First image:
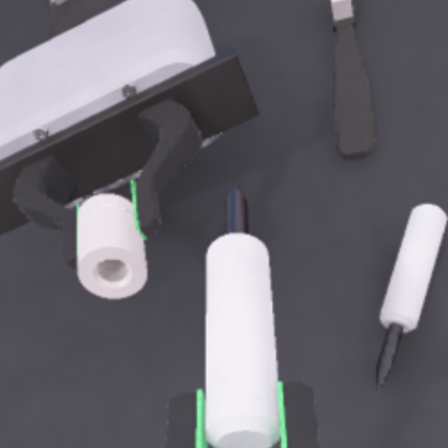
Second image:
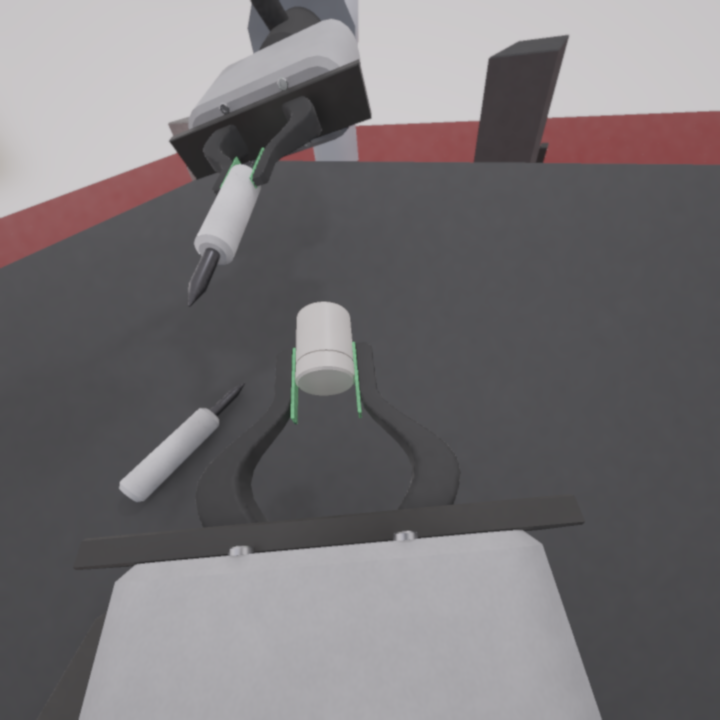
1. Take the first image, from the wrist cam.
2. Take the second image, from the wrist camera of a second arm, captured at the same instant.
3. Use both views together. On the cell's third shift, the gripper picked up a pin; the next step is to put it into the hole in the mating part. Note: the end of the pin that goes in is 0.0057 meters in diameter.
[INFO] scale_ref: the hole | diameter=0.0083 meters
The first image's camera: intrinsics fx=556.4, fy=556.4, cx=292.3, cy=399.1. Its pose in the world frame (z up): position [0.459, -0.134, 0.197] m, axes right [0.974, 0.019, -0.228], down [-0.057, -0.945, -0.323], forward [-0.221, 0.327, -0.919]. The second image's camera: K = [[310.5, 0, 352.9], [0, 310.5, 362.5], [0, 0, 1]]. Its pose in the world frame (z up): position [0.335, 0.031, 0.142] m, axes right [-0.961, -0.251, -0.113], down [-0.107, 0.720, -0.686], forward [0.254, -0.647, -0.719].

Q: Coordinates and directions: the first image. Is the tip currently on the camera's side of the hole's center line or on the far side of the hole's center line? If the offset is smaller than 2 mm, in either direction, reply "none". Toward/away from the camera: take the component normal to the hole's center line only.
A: Camera's side
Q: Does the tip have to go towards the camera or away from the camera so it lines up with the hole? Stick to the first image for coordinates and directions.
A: Away
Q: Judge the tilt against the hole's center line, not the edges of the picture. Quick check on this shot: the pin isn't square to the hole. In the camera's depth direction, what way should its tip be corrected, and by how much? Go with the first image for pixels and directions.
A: Away from the camera, 3°
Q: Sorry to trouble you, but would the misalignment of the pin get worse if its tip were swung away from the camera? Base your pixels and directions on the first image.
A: No
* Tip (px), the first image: (235, 183)
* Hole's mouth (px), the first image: (113, 273)
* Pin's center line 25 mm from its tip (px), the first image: (237, 250)
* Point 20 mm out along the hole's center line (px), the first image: (115, 323)
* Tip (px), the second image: (189, 306)
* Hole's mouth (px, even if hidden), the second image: (323, 320)
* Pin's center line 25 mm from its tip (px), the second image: (212, 254)
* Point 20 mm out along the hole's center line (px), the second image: (322, 280)
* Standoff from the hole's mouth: 2.2 mm
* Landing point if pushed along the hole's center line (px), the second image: (187, 311)
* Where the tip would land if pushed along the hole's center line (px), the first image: (234, 178)
